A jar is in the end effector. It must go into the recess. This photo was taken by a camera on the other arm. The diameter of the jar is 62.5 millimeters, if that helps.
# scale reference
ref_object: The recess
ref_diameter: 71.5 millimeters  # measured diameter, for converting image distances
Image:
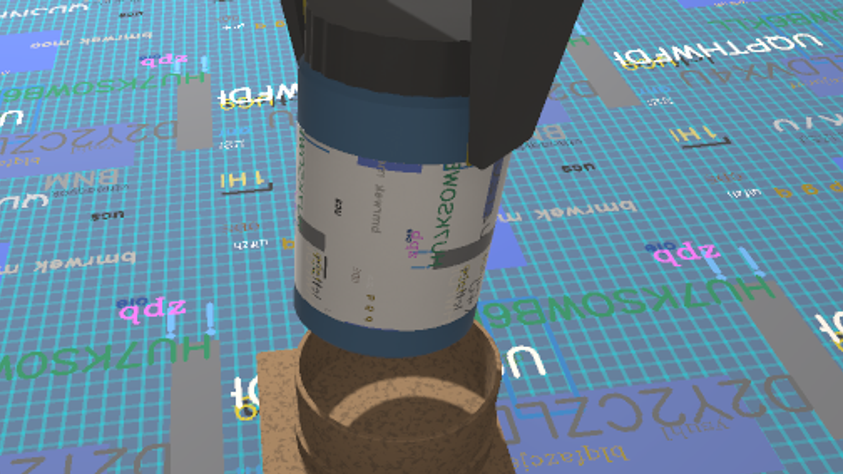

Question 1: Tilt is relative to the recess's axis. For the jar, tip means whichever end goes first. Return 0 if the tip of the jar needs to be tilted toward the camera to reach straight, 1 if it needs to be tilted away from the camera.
1
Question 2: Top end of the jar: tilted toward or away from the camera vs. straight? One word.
away
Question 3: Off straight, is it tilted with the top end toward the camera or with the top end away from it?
Top away
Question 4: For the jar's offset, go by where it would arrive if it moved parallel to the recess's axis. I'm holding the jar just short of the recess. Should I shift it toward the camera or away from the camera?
I should shift it toward the camera.
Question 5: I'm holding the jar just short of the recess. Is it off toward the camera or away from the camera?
It's off away from the camera.
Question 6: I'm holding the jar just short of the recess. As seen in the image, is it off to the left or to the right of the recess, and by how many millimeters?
To the left, 6 mm
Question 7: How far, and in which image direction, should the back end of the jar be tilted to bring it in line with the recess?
4° to the left
